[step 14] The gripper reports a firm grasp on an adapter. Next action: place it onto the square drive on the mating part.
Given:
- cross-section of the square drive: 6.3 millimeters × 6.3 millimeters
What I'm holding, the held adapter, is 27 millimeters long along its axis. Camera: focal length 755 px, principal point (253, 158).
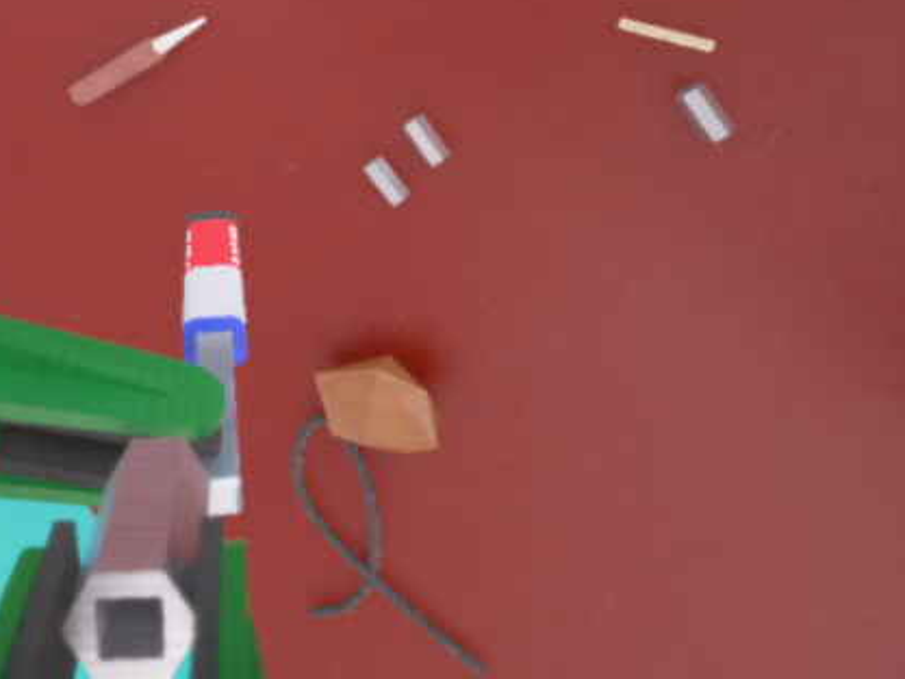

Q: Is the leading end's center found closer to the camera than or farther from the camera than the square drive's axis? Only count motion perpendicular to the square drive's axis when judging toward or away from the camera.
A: closer
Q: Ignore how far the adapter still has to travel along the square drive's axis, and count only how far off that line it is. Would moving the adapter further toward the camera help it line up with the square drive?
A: No
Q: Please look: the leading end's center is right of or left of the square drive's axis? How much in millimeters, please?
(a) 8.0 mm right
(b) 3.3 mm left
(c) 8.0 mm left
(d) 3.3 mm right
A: c
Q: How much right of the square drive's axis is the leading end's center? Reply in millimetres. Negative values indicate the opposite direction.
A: -8.0
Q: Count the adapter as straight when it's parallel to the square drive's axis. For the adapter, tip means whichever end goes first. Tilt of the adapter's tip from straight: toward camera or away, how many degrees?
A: Away, 15.7°
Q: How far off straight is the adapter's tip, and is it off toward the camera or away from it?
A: 15.7°, away from the camera
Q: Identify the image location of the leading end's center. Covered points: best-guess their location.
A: (159, 479)
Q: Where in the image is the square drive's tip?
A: (218, 501)
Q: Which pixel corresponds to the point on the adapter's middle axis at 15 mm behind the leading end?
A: (145, 552)
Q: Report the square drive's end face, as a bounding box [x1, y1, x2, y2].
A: [198, 485, 238, 516]
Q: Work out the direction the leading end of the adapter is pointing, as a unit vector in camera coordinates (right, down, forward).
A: [-0.02, -0.12, 0.99]
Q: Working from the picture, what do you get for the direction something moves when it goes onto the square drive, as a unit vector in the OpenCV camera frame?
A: [-0.06, -0.39, 0.92]
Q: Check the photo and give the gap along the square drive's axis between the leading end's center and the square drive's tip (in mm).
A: 1.9
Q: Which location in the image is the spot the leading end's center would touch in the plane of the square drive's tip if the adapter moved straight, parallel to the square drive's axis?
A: (160, 468)
